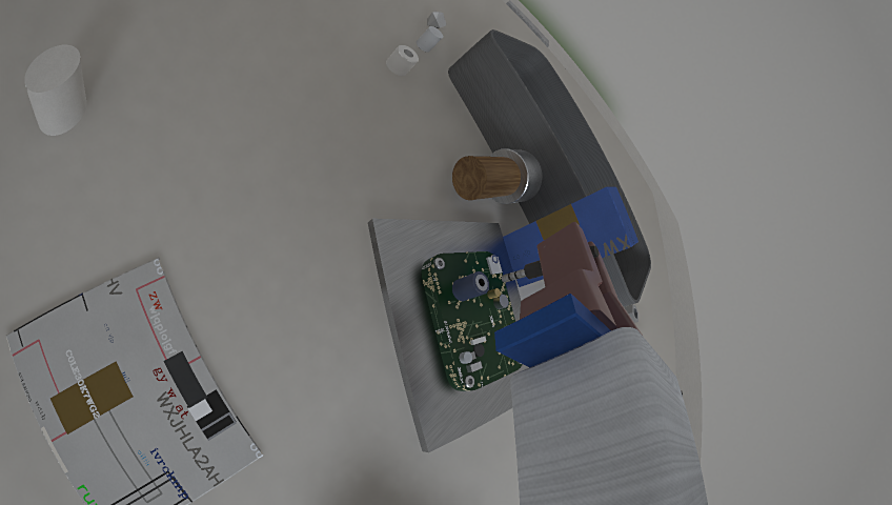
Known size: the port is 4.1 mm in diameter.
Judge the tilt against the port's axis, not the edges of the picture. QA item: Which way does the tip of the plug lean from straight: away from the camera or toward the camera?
The tip leans 1.9° toward the camera.
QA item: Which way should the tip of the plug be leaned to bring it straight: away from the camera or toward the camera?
The tip should be leaned 1.9° away from the camera.
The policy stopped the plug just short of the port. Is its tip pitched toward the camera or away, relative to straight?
Its tip is pitched toward the camera.
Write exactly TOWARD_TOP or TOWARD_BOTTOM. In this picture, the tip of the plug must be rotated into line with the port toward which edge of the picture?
TOWARD_BOTTOM
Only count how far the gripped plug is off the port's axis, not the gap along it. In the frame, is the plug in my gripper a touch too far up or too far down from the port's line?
down
